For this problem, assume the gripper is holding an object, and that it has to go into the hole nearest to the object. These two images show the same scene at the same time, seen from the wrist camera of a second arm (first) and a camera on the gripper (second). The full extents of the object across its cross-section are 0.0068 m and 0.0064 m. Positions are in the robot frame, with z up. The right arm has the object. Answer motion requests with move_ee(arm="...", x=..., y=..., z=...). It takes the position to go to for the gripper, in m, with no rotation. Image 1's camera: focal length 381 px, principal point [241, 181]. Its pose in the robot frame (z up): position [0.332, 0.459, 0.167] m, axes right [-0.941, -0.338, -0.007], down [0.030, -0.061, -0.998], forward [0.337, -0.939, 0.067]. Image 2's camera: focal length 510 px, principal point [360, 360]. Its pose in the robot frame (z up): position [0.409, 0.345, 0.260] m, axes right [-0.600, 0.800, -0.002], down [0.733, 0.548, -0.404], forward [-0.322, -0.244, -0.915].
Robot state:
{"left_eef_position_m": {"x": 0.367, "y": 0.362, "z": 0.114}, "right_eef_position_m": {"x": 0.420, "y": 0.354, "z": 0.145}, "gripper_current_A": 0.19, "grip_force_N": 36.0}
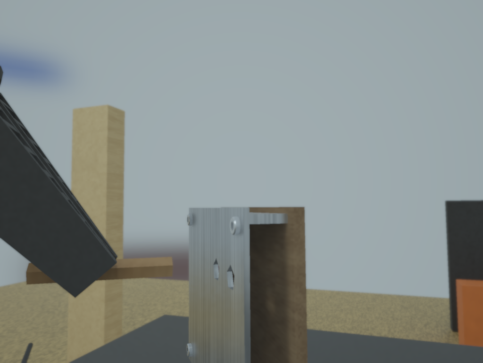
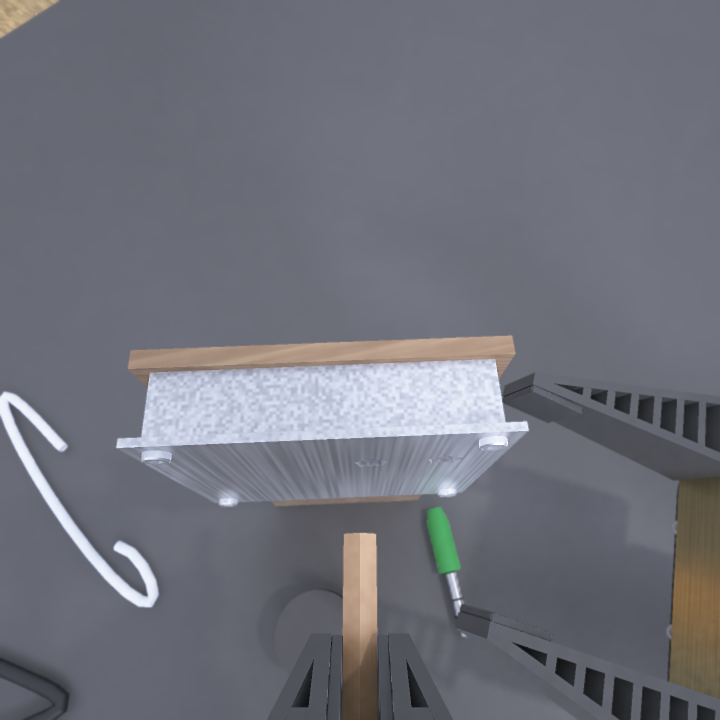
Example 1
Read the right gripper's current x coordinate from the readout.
0.420
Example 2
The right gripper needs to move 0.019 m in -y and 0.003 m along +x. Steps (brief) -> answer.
Now at {"x": 0.420, "y": 0.354, "z": 0.145}
Move by {"x": 0.003, "y": -0.019, "z": 0.000}
x: 0.420 + 0.003 = 0.423
y: 0.354 - 0.019 = 0.335
z: 0.145 + 0.000 = 0.145
So: move_ee(arm="right", x=0.423, y=0.335, z=0.145)
